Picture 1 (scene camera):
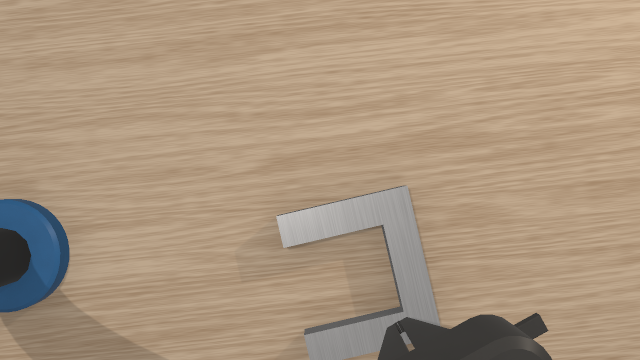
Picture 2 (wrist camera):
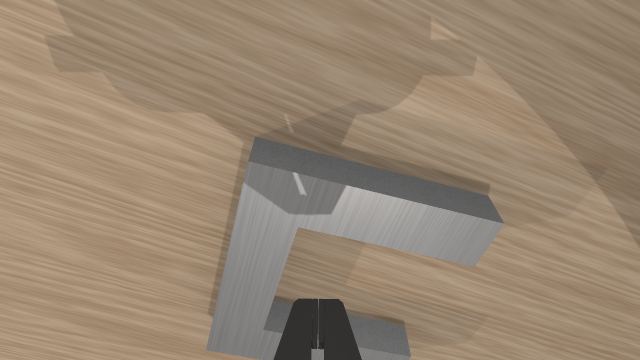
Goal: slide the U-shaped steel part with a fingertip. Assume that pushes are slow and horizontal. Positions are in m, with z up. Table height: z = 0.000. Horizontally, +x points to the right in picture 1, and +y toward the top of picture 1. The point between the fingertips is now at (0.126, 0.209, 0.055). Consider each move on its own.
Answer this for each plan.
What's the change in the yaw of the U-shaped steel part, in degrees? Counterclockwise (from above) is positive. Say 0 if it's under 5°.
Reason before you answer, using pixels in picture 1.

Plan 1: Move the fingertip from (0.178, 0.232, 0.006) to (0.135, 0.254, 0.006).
Center of mass: (370, 271)
Path: (453, 282) to (400, 255)
Looking along the push, its line passes 0.022 m right of the center of mass.
Pushing on the right turns it counterclockwise.
Answer: 11

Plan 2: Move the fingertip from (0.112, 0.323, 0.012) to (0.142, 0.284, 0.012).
Center of mass: (370, 271)
Path: (372, 169) to (410, 218)
Looking along the push, its line passes 0.051 m left of the center of mass.
Pushing on the left turns it clockwise.
Answer: -14

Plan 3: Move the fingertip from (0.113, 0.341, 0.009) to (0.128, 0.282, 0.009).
Center of mass: (370, 271)
Path: (373, 147) to (392, 219)
Looking along the push, its line passes 0.028 m left of the center of mass.
Pushing on the left turns it clockwise.
Answer: -6

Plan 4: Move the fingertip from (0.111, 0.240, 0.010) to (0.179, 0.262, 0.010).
Center of mass: (370, 271)
Path: (371, 272) to (455, 245)
Looking along the push, its line passes 0.001 m right of the center of mass.
That leaves almost no lever to turn it.
Answer: 0

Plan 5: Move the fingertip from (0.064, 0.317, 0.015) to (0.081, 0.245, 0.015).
Center of mass: (370, 271)
Path: (313, 177) to (334, 267)
Looking along the push, its line passes 0.028 m right of the center of mass.
Pushing on the right turns it counterclockwise.
Answer: 20
